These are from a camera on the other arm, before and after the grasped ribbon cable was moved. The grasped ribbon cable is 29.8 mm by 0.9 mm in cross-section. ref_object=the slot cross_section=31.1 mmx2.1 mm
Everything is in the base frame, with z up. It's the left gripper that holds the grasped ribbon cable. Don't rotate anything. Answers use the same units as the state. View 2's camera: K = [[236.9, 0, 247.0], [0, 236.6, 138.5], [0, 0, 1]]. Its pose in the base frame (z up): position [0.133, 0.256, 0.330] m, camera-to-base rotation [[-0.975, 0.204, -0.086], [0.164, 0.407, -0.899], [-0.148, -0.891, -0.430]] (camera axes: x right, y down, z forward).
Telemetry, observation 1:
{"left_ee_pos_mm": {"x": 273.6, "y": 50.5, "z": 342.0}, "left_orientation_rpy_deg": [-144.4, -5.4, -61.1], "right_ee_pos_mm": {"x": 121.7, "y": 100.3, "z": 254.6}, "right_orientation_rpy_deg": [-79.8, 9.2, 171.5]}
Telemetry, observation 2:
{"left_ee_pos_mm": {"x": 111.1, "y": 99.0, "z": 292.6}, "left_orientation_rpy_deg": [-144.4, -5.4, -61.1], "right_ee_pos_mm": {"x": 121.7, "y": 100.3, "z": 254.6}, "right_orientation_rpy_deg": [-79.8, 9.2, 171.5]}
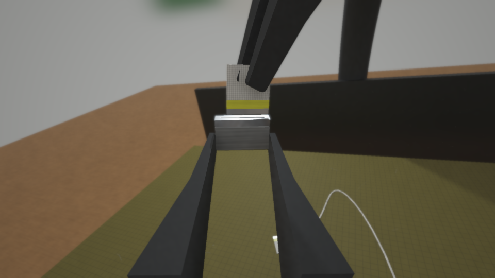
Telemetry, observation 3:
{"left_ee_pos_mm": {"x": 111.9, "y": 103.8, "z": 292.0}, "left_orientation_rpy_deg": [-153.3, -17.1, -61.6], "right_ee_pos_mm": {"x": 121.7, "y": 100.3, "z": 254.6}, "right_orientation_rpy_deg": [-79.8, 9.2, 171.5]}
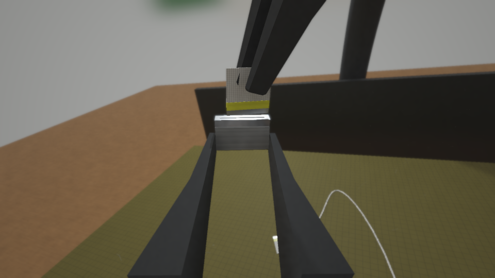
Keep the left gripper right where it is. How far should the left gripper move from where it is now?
{"x": 0.0, "y": 0.0, "z": 0.0}
